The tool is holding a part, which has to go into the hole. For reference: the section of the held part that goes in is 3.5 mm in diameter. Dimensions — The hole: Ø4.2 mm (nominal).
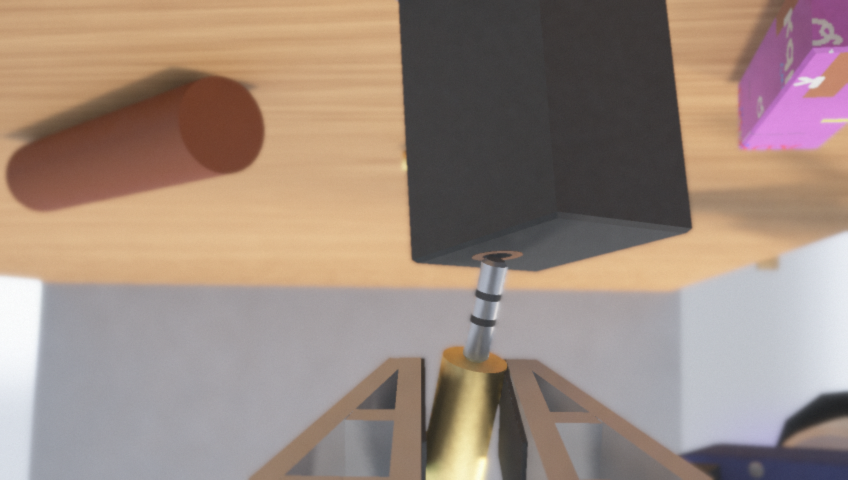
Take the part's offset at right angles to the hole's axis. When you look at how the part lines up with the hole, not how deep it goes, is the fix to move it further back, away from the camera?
Yes
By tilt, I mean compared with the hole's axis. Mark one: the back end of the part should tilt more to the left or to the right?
right
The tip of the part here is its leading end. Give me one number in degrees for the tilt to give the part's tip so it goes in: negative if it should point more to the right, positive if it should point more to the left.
+15.3°
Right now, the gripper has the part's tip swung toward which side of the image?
Right
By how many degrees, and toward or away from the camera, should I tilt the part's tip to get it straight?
25.3 degrees, away from the camera.
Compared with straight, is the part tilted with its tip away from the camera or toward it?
It's tilted with its tip toward the camera.
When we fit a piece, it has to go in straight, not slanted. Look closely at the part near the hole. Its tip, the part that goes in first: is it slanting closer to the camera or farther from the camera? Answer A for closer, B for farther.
A
